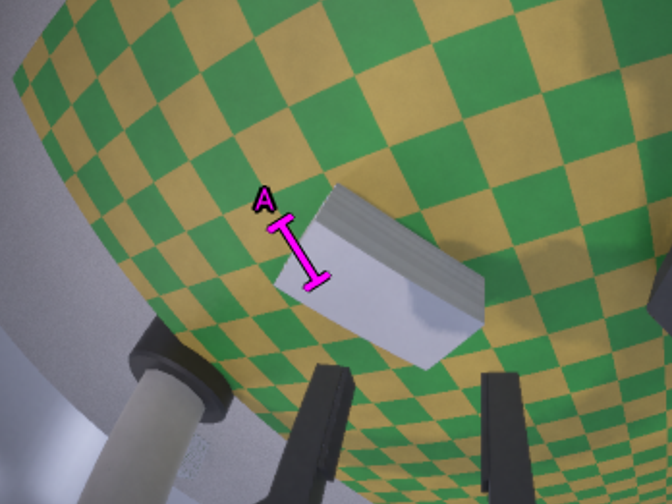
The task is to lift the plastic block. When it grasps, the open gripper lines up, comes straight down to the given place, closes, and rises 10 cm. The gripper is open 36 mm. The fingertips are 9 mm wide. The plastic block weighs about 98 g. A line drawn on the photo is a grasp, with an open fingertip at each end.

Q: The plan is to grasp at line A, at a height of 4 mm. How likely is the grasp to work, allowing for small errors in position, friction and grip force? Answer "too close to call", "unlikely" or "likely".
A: unlikely
